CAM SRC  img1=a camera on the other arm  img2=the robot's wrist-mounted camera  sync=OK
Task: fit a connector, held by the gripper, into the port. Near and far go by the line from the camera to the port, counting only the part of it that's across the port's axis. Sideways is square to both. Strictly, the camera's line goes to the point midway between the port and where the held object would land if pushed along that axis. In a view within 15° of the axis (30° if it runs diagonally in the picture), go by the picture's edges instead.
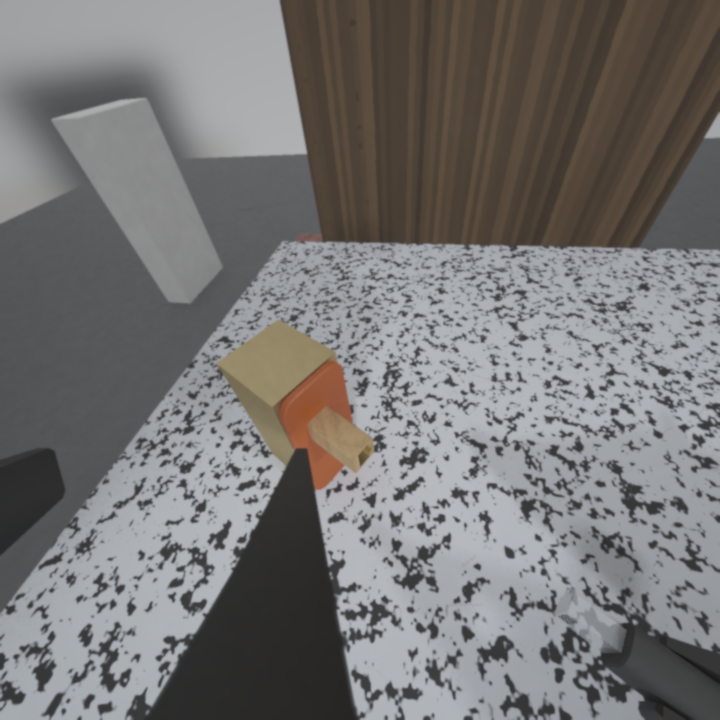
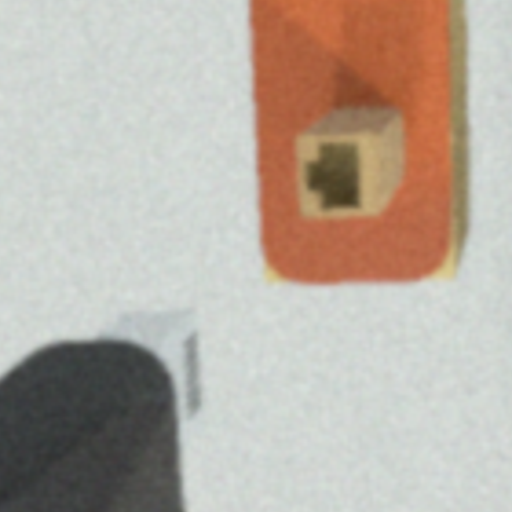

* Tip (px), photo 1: [563, 604]
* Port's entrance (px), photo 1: [364, 455]
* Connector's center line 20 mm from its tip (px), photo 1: [634, 656]
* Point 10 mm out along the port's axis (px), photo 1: [381, 468]
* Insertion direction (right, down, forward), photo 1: [-0.77, -0.42, 0.48]
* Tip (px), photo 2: [164, 366]
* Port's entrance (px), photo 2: [339, 175]
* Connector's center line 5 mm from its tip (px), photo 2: [145, 388]
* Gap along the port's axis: 86.2 mm
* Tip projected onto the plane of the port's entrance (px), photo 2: [340, 174]
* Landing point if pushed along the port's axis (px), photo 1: [363, 456]
